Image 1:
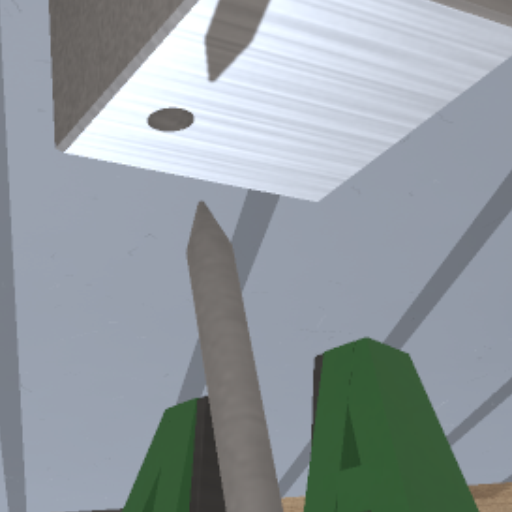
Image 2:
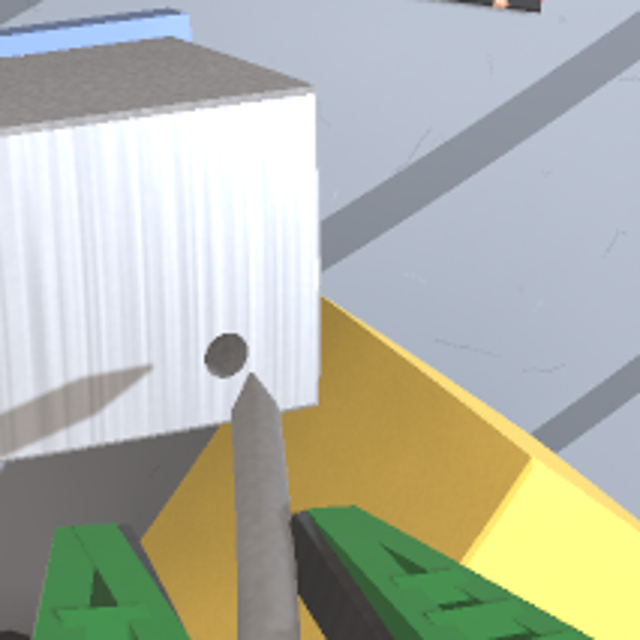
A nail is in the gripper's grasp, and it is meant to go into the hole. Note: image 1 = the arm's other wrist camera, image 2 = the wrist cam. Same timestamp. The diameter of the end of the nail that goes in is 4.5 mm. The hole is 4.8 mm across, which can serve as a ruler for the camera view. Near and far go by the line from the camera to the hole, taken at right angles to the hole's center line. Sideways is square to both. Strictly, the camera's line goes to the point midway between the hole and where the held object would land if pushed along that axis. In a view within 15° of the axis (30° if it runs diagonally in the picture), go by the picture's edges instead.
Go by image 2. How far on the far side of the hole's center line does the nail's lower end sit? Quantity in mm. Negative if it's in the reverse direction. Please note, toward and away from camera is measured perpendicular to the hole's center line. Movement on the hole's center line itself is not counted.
-2
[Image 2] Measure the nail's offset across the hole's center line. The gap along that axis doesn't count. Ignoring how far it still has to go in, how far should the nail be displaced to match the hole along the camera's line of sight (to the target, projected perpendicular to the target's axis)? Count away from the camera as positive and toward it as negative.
+2 mm
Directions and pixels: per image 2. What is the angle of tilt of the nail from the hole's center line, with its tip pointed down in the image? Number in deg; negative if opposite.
-19.6
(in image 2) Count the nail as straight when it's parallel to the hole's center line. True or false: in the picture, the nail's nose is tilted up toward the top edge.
True
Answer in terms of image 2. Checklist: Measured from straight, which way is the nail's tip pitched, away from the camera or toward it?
The tip is pitched 7.3° away from the camera.
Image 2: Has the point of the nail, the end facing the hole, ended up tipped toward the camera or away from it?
Away from it
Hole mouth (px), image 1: (170, 119)
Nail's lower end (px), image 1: (201, 203)
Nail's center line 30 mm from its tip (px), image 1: (243, 448)
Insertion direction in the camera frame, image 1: [-0.11, -0.93, 0.34]
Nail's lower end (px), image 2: (251, 375)
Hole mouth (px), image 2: (226, 355)
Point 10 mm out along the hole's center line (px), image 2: (264, 393)
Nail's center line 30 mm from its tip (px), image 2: (267, 590)
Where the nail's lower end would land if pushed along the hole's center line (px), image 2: (214, 339)
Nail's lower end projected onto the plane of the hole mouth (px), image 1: (193, 117)
